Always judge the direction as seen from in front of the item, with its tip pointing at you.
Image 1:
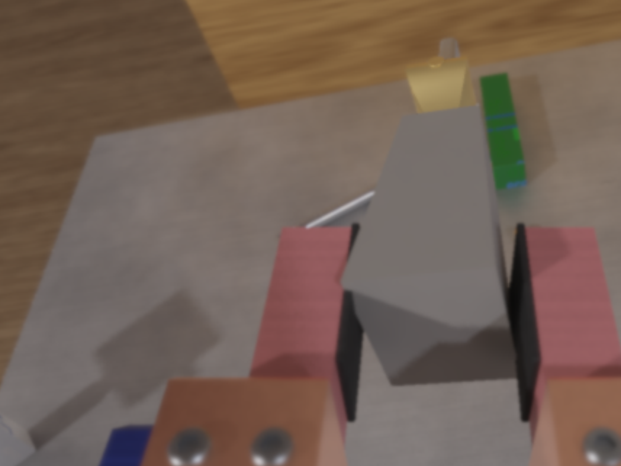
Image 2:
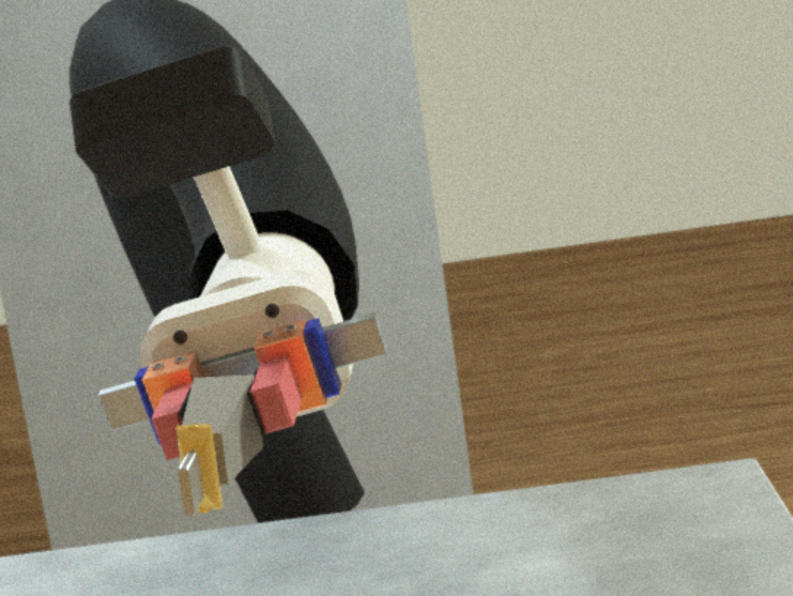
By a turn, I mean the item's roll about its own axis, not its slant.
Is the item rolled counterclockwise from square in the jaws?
no
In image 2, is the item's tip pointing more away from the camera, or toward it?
toward
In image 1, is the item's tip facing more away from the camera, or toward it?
away
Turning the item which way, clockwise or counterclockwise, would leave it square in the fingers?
counterclockwise
